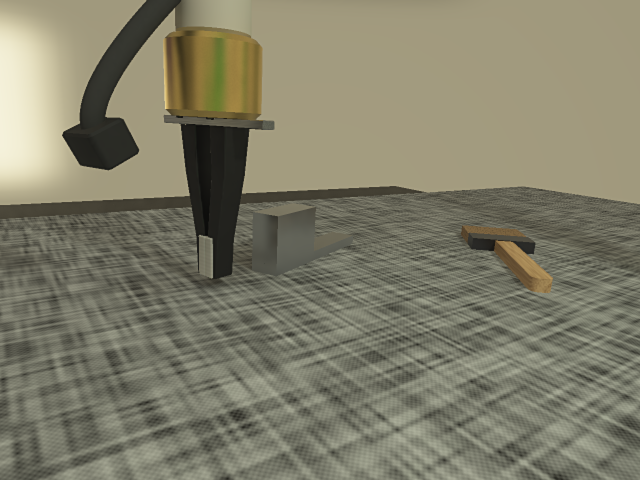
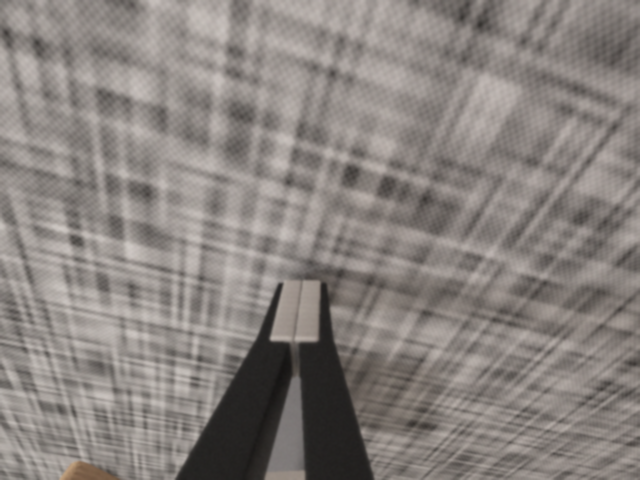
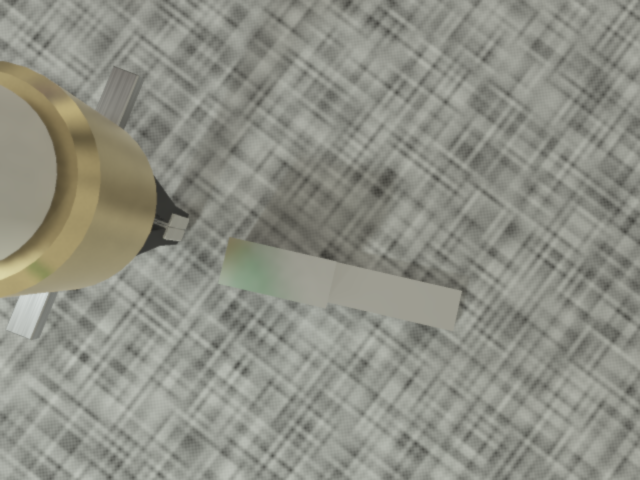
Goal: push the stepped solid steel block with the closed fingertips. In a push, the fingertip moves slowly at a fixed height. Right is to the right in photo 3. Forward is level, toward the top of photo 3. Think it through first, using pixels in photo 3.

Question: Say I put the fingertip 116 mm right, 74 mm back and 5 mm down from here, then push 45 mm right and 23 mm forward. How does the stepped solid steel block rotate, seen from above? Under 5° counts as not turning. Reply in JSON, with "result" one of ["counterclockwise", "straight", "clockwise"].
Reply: Center of mass: (304, 276)
Path: (353, 341) to (423, 305)
Looking along the push, its line passes 52 mm right of the center of mass.
Pushing on the right turns it counterclockwise.
Answer: {"result": "counterclockwise"}
